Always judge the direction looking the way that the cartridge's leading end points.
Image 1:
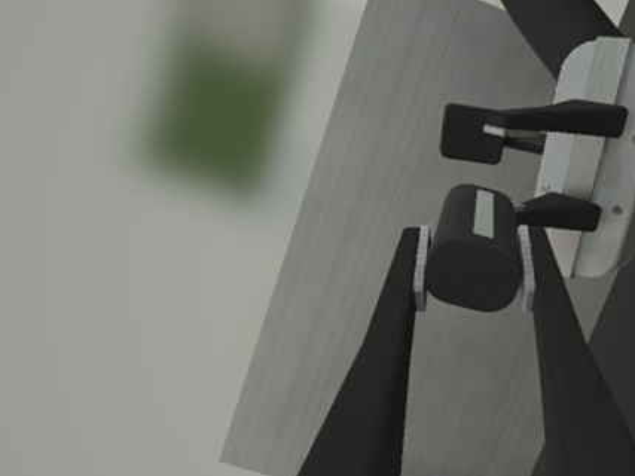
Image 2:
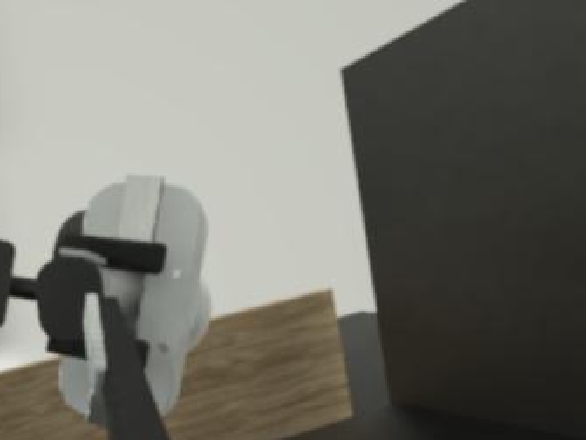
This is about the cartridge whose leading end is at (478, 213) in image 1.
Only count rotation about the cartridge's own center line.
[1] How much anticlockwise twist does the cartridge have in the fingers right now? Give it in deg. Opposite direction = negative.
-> -15
